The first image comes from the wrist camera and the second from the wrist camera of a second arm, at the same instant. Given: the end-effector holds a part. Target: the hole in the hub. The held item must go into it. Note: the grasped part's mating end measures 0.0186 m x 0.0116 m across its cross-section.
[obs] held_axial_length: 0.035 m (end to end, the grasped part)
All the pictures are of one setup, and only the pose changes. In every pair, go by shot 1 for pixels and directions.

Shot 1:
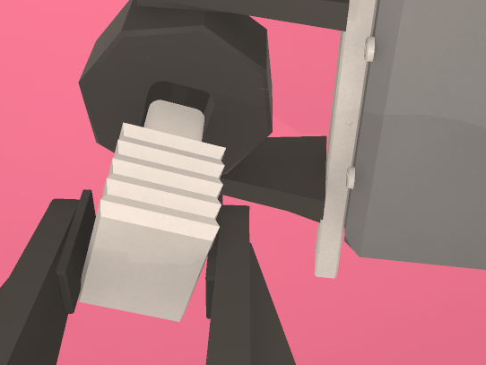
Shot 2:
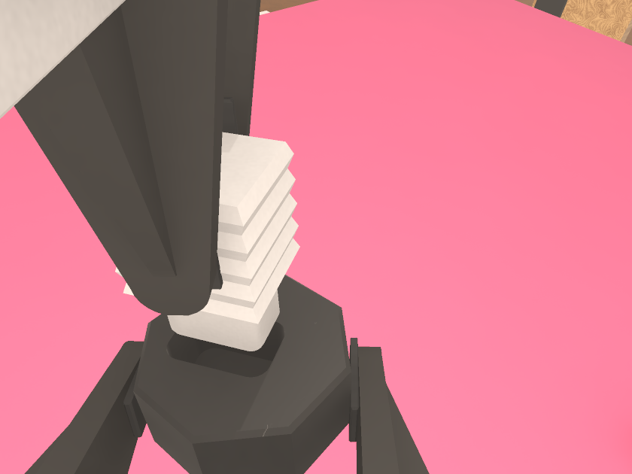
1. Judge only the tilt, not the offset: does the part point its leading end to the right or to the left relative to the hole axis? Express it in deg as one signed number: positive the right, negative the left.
0
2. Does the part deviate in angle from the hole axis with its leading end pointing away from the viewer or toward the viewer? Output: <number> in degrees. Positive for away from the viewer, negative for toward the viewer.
0
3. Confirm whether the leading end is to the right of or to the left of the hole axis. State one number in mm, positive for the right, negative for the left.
0
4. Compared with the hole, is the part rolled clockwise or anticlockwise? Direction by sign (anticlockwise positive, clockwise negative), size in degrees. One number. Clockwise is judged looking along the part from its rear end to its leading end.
0
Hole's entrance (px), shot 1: [173, 123]

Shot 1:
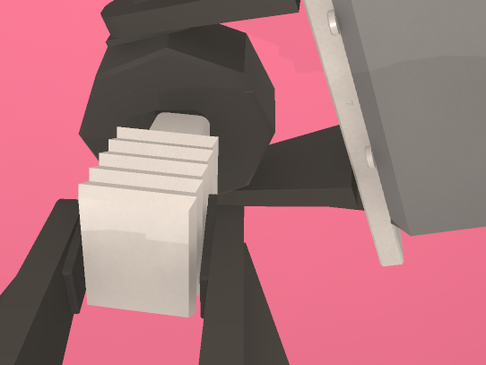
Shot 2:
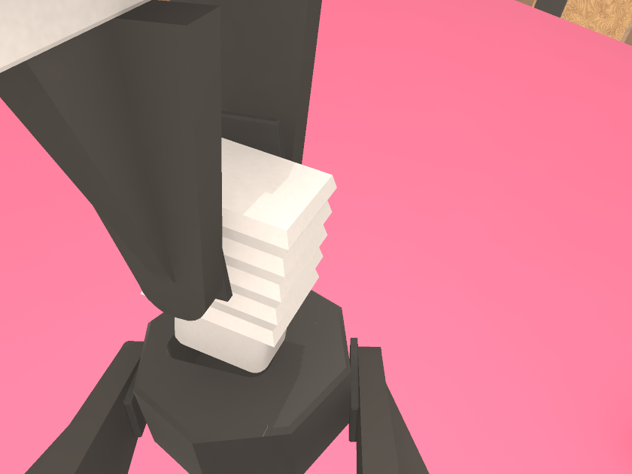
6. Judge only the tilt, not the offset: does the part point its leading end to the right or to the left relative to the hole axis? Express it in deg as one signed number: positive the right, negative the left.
8
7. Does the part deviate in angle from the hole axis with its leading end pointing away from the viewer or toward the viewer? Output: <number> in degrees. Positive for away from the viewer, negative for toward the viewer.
7
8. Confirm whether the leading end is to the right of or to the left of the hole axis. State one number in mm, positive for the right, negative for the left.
1
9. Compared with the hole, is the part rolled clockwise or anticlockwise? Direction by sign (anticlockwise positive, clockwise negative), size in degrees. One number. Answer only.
-3
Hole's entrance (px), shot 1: [178, 149]

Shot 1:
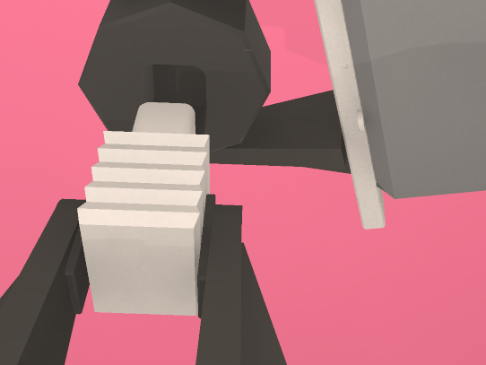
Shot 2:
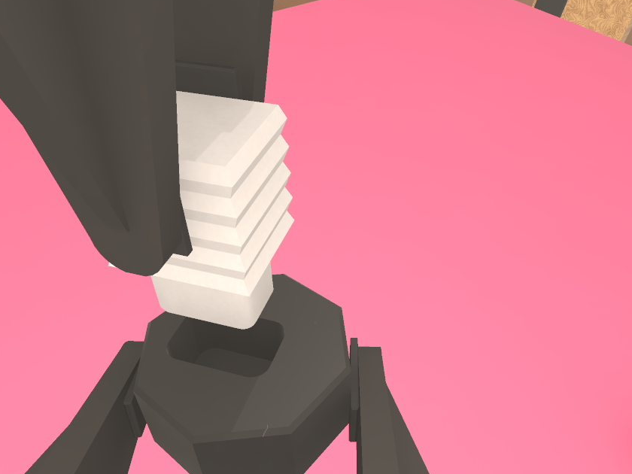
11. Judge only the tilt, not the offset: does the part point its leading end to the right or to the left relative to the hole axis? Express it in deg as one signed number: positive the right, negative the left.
0
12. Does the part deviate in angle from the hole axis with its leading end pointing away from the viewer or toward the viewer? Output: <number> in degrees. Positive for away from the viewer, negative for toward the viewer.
0
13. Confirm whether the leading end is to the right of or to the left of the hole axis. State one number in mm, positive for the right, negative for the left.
0
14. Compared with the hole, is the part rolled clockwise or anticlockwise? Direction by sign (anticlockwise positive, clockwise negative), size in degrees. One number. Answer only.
0
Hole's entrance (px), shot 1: [175, 104]
